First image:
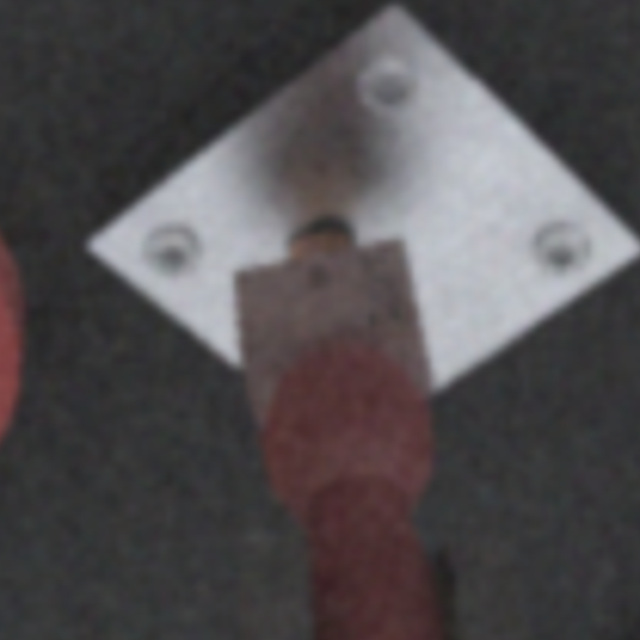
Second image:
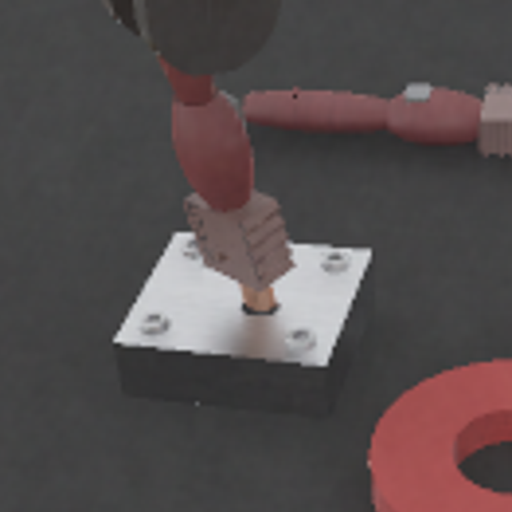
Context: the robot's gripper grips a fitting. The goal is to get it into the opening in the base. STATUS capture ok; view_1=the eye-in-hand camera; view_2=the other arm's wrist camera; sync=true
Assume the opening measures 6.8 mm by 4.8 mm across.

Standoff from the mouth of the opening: 0.8 mm
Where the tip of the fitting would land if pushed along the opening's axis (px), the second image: (260, 306)
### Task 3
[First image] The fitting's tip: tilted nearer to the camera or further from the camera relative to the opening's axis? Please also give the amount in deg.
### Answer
9 deg further
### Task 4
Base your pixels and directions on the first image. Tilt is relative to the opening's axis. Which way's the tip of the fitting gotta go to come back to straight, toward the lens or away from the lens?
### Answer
Toward
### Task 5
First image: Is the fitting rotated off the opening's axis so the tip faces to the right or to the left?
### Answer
Left
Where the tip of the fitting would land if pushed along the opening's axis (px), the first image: (320, 247)
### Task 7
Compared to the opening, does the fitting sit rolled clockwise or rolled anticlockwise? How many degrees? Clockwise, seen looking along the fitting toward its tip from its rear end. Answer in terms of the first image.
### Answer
32 deg clockwise
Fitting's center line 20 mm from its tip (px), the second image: (230, 205)
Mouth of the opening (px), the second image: (259, 306)
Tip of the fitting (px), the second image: (260, 302)
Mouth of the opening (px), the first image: (320, 245)
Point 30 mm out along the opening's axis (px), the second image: (243, 150)
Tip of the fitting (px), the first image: (320, 253)
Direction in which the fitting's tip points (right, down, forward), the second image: [0.17, 0.69, 0.70]
